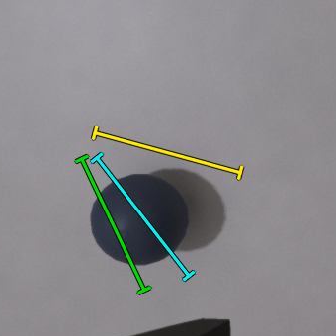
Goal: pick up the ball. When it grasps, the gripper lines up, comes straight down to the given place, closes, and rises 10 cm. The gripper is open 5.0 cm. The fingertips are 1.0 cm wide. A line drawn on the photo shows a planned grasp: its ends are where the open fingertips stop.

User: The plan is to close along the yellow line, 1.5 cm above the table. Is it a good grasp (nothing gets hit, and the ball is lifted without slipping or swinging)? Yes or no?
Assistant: No
